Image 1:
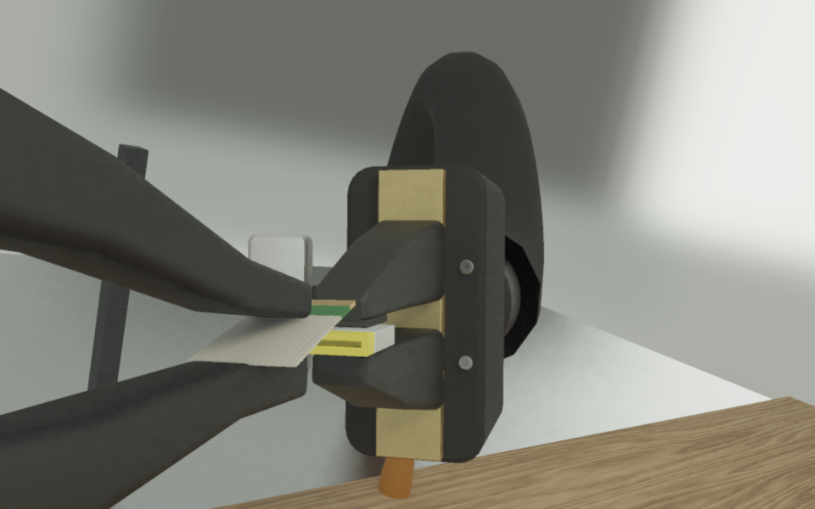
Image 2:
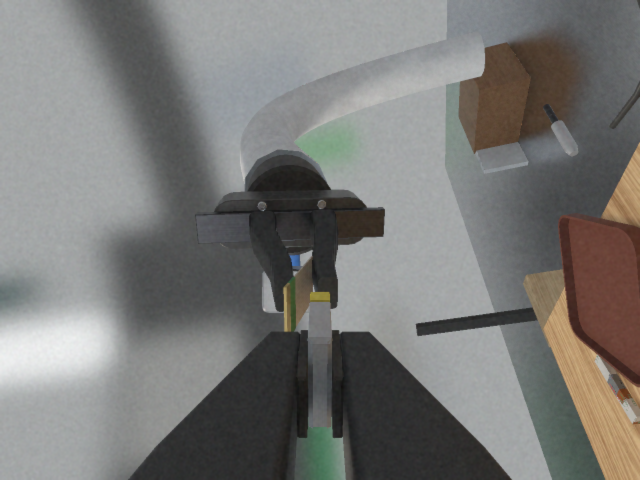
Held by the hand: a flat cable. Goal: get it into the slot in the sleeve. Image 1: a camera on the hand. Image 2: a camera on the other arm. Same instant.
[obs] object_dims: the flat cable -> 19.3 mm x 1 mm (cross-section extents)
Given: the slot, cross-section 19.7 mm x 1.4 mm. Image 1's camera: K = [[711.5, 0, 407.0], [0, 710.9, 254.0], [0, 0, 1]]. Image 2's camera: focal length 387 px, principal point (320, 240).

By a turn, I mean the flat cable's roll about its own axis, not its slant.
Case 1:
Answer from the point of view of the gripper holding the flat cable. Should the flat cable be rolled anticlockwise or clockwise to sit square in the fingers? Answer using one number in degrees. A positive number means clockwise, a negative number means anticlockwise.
0.6
